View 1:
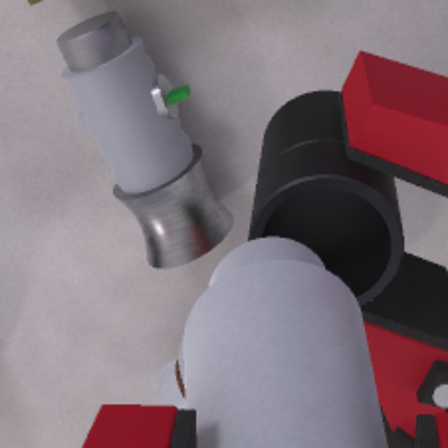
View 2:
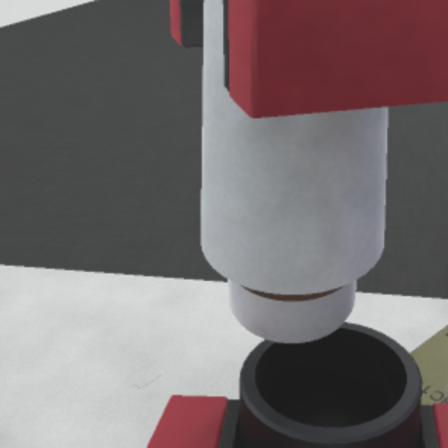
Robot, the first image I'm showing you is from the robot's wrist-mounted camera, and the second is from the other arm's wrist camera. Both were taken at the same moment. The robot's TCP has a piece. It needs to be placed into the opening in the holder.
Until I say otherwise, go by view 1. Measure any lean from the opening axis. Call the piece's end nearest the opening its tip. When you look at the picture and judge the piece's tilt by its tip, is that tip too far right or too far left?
The tip is too far left.
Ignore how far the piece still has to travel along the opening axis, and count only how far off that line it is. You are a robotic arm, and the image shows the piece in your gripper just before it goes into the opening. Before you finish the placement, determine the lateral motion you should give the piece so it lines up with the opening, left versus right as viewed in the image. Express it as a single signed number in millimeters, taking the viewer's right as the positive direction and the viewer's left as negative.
+8 mm
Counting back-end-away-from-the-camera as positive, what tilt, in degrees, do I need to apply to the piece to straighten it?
-2 degrees
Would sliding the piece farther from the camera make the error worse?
Yes
